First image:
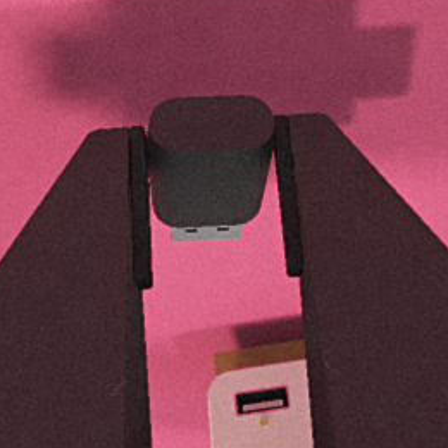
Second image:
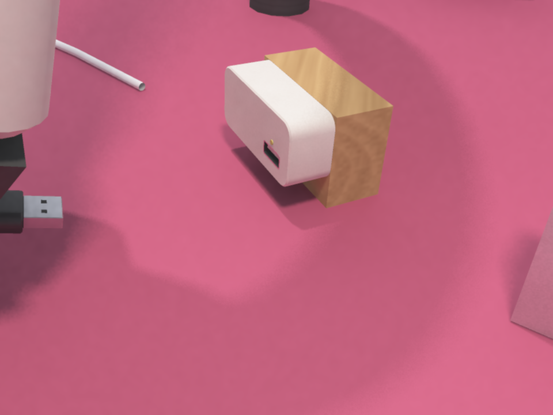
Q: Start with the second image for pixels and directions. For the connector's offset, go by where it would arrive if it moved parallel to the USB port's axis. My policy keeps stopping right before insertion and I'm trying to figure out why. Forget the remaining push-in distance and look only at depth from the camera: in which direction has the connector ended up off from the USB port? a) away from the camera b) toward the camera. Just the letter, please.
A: a
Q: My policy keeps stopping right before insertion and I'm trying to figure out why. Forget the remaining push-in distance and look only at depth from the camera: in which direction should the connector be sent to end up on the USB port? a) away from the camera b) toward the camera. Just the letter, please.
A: b
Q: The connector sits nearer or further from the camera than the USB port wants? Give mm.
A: Further, 2.3 mm.
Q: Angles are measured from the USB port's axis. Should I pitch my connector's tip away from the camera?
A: Yes.
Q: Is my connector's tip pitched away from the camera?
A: No.
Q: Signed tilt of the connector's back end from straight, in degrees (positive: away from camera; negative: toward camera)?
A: +2.1°
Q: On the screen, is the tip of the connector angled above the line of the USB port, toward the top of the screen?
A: No
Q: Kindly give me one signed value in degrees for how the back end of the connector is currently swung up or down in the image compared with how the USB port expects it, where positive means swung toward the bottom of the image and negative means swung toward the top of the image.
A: -14.7°
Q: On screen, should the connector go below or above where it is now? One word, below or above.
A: above
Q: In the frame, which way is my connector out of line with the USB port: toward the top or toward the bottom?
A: bottom
